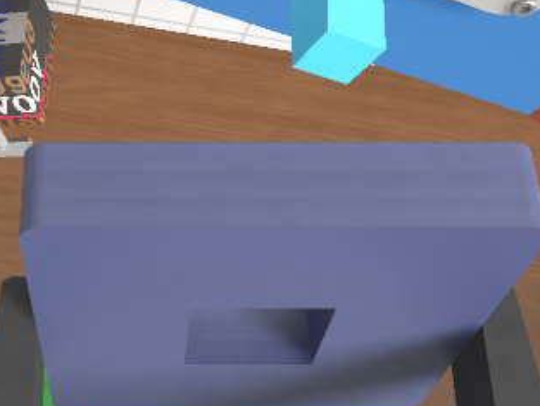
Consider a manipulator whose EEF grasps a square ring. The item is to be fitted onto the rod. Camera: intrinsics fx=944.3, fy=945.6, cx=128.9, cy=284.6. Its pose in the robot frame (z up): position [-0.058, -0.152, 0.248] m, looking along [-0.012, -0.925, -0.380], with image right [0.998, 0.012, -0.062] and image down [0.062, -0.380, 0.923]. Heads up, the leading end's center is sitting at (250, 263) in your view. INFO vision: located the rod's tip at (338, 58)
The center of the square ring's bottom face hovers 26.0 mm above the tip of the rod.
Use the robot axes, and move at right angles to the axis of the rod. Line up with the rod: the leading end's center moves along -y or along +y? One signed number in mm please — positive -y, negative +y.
-6

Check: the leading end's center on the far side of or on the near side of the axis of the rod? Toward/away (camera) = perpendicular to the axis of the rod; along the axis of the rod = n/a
Far side

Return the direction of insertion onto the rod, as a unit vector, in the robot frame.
[0.00, 0.00, -1.00]

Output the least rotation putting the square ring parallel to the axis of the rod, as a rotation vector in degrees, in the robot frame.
[5, -3, 0]

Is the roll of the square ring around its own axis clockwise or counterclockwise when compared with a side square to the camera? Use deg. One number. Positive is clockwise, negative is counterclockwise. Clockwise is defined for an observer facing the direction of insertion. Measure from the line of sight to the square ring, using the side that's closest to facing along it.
8

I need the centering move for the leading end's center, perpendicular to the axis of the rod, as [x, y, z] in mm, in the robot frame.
[9.8, 6.1, 0.0]

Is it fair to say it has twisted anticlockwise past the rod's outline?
Yes

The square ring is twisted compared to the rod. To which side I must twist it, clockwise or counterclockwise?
Clockwise
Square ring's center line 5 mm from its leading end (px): (252, 300)
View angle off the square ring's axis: 62 degrees
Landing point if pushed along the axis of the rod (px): (252, 82)
